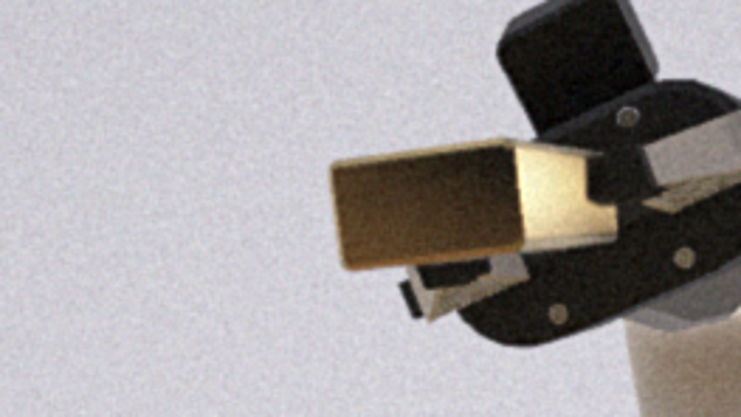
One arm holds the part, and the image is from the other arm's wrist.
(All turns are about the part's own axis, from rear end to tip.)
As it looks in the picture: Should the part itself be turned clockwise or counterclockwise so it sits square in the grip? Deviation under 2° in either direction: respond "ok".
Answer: Counterclockwise
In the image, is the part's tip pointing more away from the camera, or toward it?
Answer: Toward
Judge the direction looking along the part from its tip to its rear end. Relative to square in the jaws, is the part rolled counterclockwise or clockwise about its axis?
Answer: Clockwise
